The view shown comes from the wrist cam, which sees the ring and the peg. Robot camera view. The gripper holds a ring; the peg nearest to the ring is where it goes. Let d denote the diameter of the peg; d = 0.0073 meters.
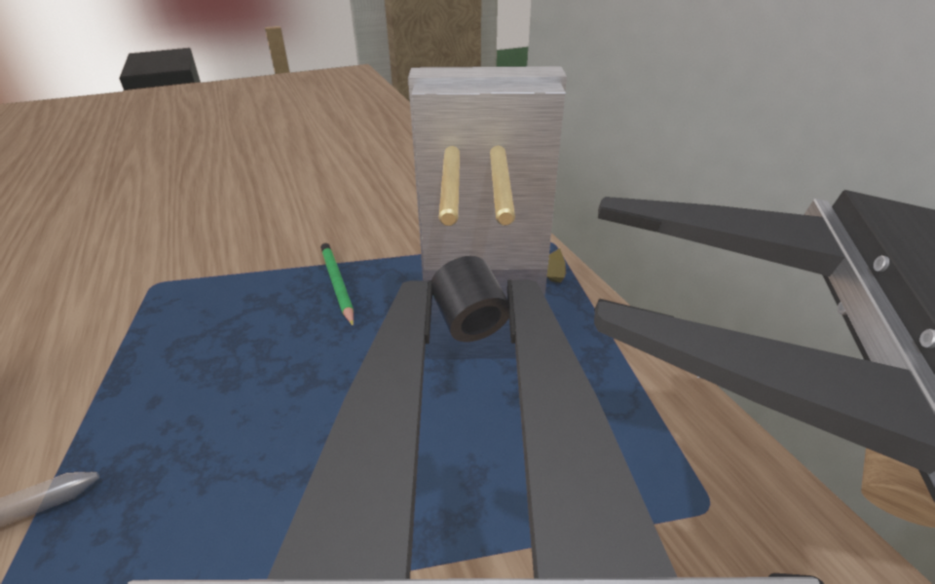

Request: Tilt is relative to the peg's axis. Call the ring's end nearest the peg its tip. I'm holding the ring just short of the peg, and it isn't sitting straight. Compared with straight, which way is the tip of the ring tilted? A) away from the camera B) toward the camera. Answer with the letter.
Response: B

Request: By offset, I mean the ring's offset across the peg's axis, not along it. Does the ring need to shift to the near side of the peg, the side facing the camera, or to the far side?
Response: far

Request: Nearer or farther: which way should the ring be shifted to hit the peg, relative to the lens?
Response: Farther

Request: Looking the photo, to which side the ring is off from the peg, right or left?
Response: Right

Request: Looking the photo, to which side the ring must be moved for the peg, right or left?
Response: Left

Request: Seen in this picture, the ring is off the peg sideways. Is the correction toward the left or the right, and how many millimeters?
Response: Toward the left, 4 mm

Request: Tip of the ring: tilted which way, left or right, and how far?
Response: 22.4° to the left
